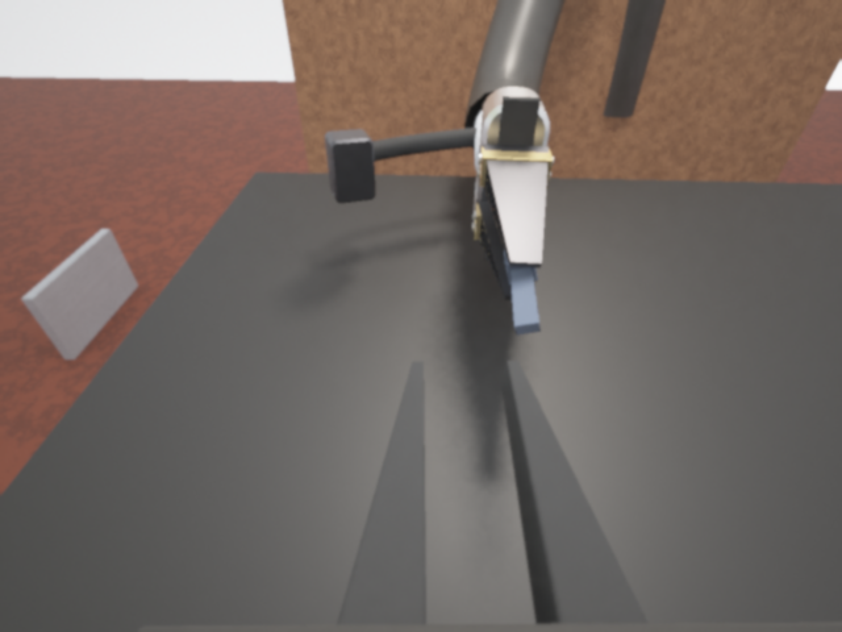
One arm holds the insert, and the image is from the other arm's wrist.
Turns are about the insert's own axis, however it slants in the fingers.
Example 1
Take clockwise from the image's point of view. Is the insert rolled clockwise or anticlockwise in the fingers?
Anticlockwise
